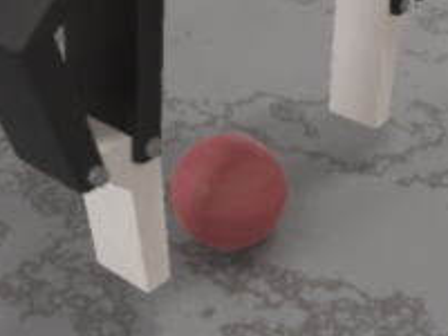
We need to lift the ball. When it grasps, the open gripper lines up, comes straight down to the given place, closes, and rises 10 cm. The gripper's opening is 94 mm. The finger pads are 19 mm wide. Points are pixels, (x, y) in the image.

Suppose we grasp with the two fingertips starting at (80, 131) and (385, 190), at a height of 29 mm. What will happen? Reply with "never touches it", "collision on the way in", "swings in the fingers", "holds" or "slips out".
slips out
